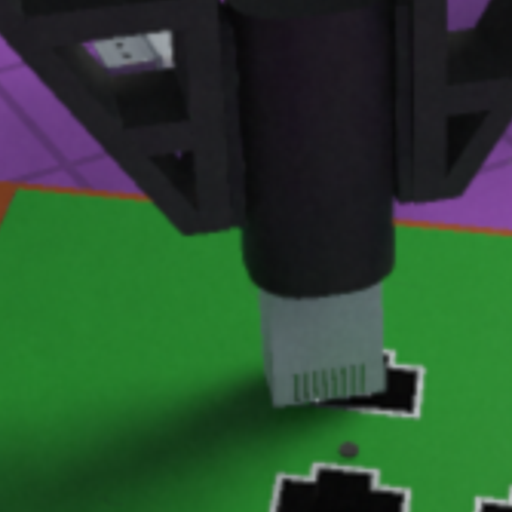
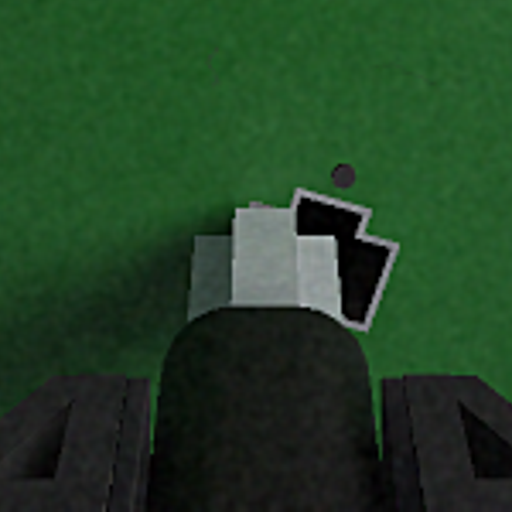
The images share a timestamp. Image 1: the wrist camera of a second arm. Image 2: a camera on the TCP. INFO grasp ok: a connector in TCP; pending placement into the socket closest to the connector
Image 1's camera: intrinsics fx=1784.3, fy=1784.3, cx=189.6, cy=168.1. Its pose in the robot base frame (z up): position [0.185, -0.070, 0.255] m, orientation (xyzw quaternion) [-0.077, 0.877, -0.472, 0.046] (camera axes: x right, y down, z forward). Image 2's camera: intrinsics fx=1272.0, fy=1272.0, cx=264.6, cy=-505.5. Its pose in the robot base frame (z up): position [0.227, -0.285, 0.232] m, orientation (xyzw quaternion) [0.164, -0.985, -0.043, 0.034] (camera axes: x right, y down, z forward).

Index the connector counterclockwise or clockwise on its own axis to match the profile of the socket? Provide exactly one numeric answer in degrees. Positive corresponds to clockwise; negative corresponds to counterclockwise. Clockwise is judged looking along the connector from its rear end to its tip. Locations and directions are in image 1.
19
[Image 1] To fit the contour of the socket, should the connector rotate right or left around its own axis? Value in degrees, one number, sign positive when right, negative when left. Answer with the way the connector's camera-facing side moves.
-19
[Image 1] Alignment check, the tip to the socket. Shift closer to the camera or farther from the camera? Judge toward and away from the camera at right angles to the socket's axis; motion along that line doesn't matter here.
farther
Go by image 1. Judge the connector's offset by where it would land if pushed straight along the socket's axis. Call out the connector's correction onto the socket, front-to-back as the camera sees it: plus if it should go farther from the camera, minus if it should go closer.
+0.8 mm
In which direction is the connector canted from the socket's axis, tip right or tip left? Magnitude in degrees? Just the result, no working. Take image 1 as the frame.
4° right
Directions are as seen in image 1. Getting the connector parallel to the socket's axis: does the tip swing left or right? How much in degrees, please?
4° left
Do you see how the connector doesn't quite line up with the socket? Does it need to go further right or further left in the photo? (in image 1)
It needs to go further right.
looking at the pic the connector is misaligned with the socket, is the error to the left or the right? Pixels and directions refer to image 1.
to the left
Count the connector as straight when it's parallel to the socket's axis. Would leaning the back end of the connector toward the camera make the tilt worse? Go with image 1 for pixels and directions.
No
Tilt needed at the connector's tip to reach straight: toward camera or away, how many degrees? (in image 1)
Away, 5°
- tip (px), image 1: (323, 382)
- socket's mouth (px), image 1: (358, 385)
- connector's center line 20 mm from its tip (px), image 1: (315, 219)
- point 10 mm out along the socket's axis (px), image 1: (363, 311)
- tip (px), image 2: (265, 272)
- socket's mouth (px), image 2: (309, 266)
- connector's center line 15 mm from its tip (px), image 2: (265, 400)
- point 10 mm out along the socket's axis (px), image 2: (321, 358)
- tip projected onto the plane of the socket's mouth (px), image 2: (264, 266)
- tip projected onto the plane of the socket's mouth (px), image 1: (323, 388)
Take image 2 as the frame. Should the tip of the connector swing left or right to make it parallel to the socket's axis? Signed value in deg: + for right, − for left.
-2
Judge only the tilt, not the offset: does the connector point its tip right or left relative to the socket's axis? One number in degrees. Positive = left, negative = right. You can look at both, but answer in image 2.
-2
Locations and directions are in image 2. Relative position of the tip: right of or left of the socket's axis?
left
